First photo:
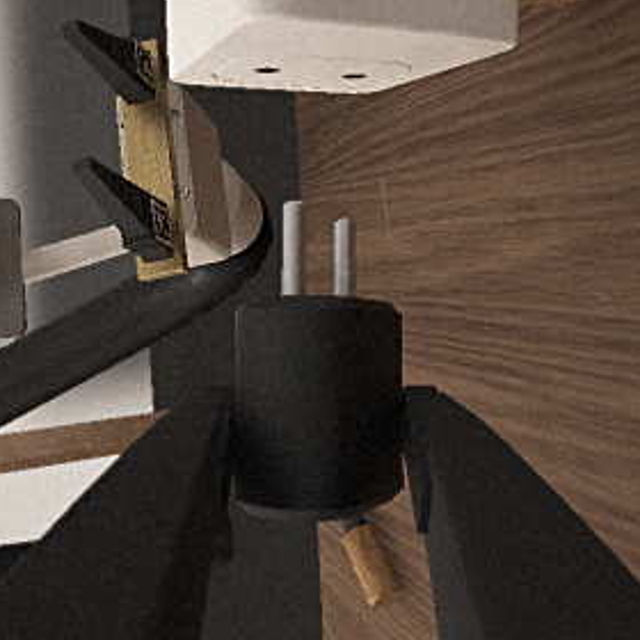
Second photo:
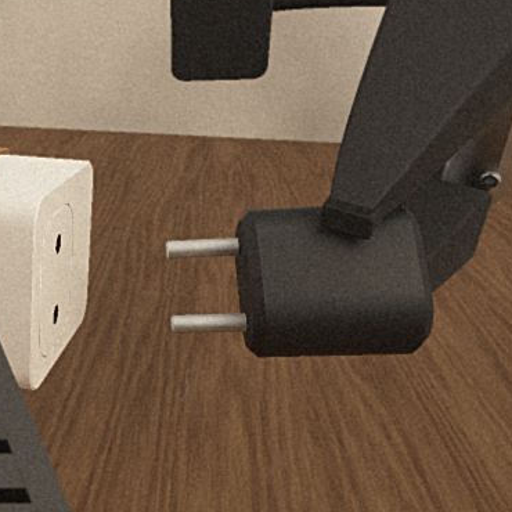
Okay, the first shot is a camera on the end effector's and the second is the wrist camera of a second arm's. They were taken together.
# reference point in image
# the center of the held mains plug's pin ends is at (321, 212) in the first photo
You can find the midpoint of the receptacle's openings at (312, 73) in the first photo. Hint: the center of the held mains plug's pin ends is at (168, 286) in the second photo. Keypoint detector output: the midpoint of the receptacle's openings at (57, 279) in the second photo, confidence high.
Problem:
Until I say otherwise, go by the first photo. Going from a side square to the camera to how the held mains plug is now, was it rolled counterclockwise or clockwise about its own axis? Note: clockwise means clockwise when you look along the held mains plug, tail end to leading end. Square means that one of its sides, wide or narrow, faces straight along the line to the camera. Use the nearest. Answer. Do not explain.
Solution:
counterclockwise
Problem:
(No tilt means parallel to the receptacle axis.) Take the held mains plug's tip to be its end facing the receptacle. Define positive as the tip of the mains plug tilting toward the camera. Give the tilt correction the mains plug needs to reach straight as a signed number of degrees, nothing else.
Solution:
13
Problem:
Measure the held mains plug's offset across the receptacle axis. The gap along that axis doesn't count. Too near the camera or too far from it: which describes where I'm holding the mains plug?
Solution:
Too near the camera.
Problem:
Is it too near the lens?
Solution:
Yes
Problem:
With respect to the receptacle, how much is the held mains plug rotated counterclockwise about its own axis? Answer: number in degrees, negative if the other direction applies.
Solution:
-34
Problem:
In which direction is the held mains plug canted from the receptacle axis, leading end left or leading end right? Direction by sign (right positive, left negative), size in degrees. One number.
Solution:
1
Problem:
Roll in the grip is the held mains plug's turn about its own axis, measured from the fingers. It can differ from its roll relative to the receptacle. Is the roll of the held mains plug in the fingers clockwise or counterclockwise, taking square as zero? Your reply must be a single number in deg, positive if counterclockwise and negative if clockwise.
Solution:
31
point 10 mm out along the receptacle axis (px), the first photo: (313, 124)
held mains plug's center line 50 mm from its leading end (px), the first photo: (321, 473)
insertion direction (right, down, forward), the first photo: [-0.02, -0.99, -0.11]
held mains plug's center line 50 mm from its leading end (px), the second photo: (386, 278)
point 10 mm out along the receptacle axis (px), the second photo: (95, 284)
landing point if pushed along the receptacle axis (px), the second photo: (61, 273)
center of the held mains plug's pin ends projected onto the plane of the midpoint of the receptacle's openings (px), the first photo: (319, 69)
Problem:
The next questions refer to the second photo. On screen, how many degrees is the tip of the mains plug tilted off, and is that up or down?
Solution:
10°, down
